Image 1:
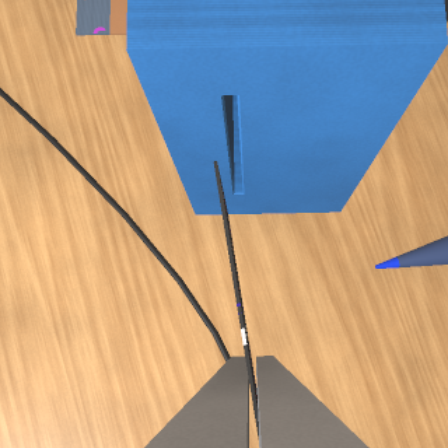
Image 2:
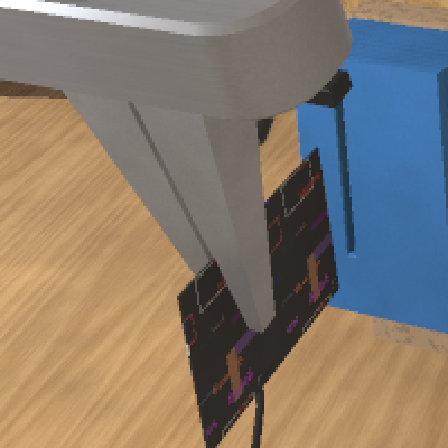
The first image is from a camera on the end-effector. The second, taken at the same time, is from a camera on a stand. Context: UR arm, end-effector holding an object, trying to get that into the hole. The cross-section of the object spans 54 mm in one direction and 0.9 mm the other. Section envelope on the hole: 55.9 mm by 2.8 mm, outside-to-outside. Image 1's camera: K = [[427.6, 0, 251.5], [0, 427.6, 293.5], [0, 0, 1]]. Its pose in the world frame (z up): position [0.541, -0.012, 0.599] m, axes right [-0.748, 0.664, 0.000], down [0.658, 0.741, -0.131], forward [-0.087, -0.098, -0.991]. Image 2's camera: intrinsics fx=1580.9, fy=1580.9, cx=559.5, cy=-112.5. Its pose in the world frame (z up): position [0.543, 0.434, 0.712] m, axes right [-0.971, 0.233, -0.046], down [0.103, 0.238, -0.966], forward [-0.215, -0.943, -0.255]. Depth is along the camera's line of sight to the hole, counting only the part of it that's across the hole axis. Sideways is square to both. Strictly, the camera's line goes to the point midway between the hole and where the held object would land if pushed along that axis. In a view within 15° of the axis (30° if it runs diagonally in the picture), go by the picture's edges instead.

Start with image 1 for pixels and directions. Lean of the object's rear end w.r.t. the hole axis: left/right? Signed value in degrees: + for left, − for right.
-8

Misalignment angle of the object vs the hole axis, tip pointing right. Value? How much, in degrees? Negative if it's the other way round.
-8

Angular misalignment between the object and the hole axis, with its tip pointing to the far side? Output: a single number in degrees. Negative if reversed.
-5

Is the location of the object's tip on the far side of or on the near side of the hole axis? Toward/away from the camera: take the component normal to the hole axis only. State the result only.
far side

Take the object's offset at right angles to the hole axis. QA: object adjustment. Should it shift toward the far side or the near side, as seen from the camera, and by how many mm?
Near side, 13.1 mm

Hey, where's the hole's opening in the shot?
(235, 157)

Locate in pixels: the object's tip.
(222, 192)

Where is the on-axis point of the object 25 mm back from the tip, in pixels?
(235, 273)

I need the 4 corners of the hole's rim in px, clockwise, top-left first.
(223, 97), (237, 96), (242, 194), (234, 194)

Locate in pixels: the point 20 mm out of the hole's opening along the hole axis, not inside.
(236, 228)

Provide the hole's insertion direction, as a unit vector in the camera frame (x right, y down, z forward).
[-0.02, -0.99, 0.13]

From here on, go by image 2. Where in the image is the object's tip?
(328, 218)

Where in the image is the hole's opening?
(345, 178)

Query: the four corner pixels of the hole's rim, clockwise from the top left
(334, 99), (341, 100), (355, 256), (348, 254)

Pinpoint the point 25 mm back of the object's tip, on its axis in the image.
(293, 259)

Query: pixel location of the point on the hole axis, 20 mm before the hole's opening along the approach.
(309, 204)

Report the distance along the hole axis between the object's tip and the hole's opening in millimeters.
5.0 mm

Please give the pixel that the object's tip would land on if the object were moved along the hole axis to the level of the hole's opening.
(336, 212)

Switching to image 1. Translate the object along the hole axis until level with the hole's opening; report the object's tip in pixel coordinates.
(222, 176)

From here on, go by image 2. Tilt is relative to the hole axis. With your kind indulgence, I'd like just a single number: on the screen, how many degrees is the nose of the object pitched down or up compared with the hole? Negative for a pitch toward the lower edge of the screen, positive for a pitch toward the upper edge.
+9°

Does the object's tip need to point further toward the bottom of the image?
Yes
